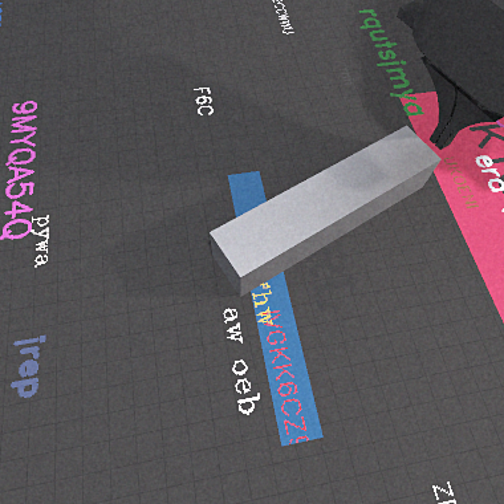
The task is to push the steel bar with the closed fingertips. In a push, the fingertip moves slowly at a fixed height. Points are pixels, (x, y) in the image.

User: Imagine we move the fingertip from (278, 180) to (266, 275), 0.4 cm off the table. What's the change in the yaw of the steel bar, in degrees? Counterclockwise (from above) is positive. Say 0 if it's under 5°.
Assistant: 25
